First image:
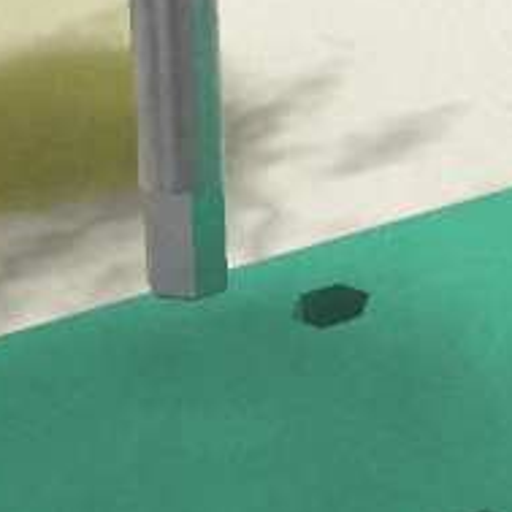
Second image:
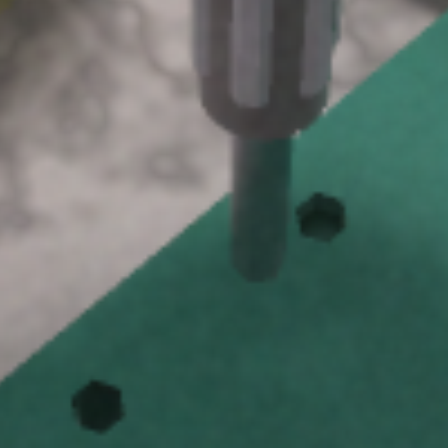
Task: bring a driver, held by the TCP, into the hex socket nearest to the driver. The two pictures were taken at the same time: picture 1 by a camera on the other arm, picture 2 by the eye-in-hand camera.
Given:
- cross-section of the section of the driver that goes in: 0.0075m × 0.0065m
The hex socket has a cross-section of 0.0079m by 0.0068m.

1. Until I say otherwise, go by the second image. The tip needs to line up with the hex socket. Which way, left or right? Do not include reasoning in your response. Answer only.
right

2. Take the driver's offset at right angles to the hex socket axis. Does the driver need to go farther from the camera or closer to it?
Farther from the camera, by 8.9 mm.

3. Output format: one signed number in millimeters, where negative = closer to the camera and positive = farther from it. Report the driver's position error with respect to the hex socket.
-8.9

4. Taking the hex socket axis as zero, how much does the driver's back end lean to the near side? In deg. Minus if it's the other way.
-16

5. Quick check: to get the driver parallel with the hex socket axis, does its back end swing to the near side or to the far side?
near side

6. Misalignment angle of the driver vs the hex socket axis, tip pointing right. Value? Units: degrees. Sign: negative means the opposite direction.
-1
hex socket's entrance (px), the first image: (330, 305)
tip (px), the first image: (187, 289)
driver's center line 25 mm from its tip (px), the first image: (174, 16)
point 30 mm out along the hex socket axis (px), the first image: (271, 14)
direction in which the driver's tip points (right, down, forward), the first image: [-0.03, 0.94, 0.33]
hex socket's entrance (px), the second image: (321, 217)
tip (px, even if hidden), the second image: (257, 262)
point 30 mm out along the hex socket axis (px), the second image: (329, 142)
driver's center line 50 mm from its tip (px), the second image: (266, 23)
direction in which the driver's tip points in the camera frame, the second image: [-0.07, 0.64, 0.76]
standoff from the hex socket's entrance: 6.1 mm
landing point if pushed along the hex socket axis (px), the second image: (258, 275)
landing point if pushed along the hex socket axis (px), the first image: (201, 346)

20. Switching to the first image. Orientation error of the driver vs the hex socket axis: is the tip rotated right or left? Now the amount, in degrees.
left, 9 degrees

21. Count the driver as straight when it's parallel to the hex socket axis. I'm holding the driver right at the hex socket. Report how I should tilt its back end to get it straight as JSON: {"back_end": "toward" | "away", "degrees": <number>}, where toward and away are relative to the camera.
{"back_end": "toward", "degrees": 12}

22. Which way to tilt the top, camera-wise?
Toward the camera.
